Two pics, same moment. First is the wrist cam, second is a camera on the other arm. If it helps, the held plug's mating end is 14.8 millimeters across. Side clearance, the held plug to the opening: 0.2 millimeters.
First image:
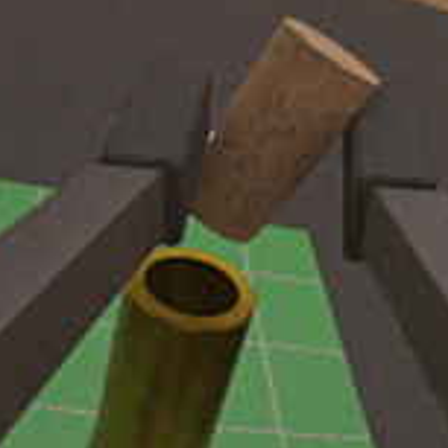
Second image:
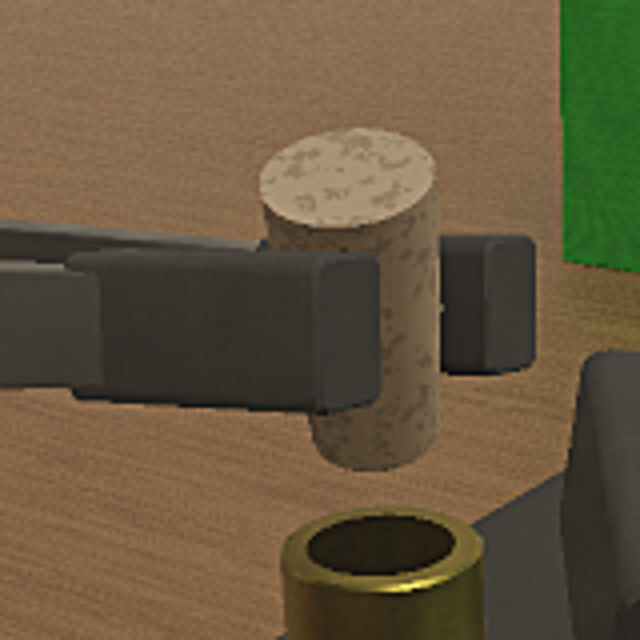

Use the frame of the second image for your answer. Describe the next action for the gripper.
Swing the held plug's upper end 3 degrees right and 19 degrees away from the camera, pivoting on its tip. Shift the held plug 1 mm away from the camera. Then slide it straight in.
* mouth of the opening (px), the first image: (192, 285)
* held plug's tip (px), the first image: (217, 215)
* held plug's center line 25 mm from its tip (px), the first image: (314, 76)
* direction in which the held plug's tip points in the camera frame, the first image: [-0.56, 0.79, 0.24]
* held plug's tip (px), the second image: (375, 430)
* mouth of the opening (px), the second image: (380, 544)
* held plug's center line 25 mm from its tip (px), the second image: (351, 218)
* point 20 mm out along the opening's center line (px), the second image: (370, 357)
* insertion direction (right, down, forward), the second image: [0.05, 0.92, 0.40]
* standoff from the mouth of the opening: 13 mm
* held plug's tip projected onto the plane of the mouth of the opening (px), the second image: (382, 549)
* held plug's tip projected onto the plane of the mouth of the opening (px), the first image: (198, 284)
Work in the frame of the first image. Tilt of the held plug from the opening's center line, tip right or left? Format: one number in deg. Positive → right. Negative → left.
-17
